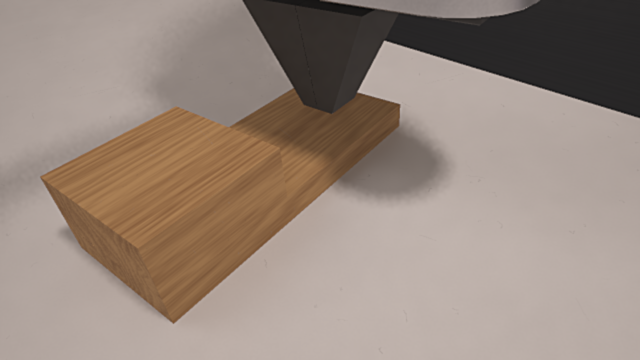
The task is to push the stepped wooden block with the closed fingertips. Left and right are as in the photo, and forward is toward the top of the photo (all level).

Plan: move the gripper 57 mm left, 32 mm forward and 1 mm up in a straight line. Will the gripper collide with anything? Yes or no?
No
